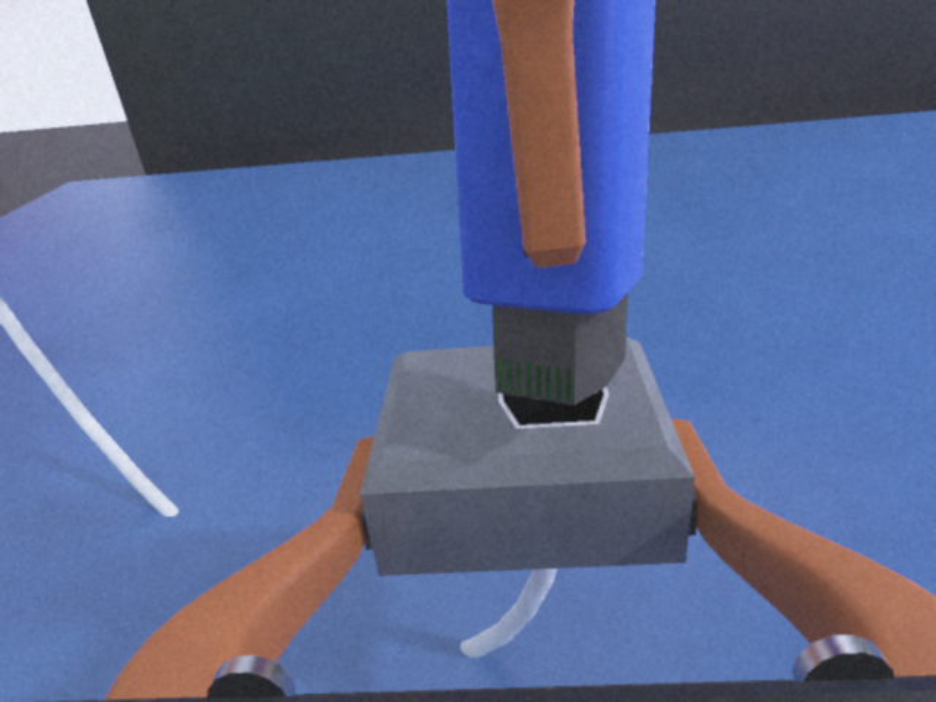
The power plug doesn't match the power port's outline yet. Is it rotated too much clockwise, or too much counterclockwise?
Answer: It's rotated too much clockwise.
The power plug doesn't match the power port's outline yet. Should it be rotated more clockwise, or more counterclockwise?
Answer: It should be rotated more counterclockwise.
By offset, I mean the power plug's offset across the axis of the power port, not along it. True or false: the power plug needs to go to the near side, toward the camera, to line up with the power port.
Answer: False
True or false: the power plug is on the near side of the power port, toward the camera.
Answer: True
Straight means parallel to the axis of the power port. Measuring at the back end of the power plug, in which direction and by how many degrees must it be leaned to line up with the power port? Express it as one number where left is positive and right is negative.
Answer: +2°
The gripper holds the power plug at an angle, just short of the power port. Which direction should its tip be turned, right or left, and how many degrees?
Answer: Right, 2 degrees
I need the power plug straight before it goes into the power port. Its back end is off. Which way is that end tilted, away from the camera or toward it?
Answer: Away from the camera.
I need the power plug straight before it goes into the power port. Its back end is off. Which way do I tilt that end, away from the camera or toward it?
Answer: Toward the camera.
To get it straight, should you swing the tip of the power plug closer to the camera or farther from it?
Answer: farther
